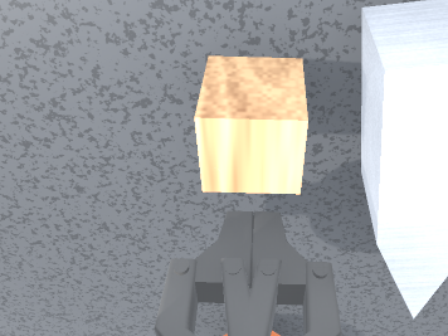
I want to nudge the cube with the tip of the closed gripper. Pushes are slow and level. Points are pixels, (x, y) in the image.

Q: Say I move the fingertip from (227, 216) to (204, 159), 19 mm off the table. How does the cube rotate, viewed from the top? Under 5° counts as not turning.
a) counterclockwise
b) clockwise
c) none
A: b
